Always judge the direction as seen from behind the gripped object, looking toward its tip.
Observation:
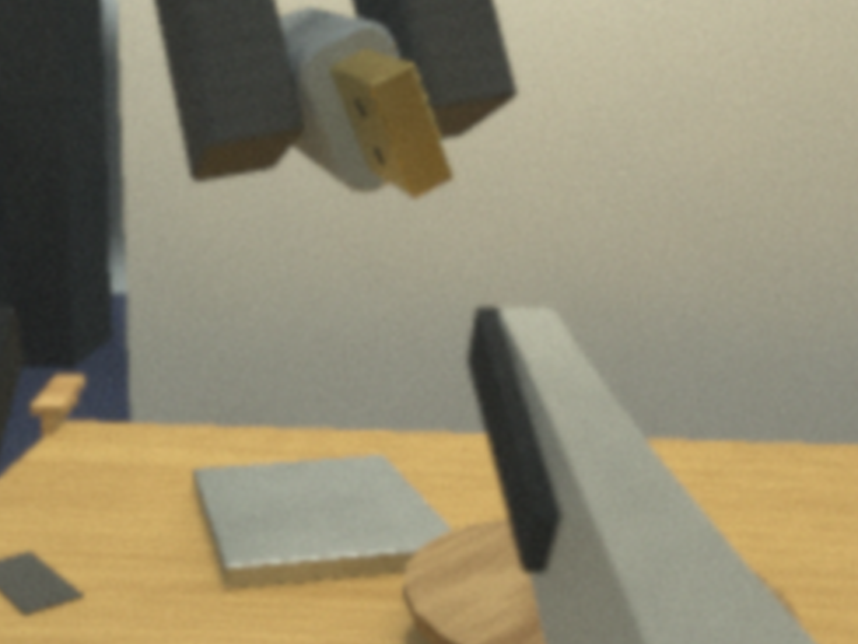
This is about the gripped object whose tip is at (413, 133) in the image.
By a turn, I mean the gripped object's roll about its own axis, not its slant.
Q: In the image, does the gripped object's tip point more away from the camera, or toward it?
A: Toward
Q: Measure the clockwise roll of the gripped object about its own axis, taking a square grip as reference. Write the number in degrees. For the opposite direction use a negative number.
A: 17
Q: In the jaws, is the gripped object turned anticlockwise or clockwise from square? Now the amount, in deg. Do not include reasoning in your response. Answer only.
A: Clockwise, 17 degrees
